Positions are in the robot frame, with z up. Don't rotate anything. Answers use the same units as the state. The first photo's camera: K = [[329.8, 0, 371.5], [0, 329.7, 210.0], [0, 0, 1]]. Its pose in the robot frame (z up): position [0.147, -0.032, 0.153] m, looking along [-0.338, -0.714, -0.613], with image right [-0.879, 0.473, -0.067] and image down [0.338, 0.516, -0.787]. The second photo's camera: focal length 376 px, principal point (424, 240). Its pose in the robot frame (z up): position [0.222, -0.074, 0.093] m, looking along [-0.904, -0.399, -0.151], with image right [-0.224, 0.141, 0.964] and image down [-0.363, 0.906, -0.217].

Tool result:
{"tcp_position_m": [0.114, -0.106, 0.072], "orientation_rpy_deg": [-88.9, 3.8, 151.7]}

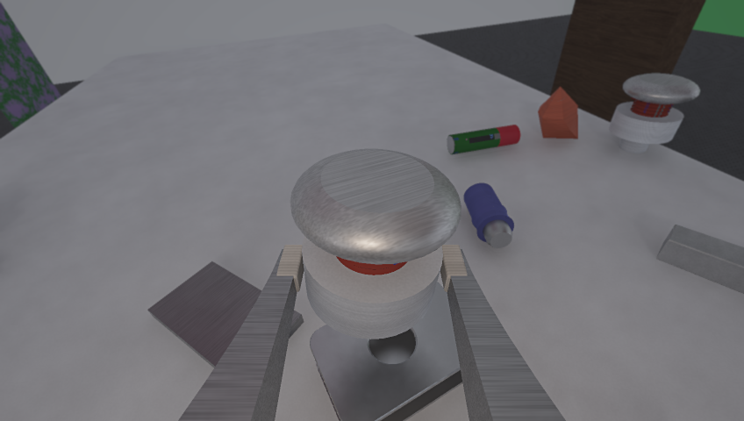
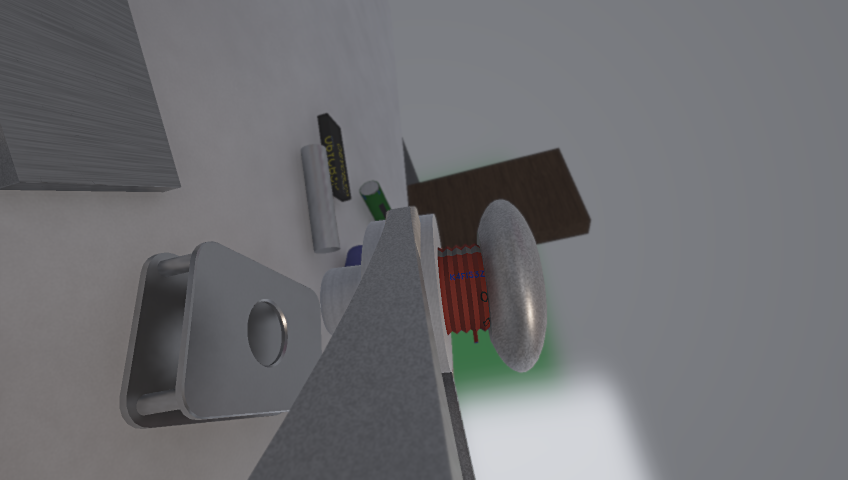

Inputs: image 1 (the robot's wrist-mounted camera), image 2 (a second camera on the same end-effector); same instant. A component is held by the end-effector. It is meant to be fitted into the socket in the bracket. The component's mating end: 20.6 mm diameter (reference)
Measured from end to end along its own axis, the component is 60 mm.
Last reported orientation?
[-88.9, 3.8, 151.7]
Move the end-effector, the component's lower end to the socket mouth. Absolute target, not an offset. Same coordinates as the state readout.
[0.106, -0.103, 0.045]
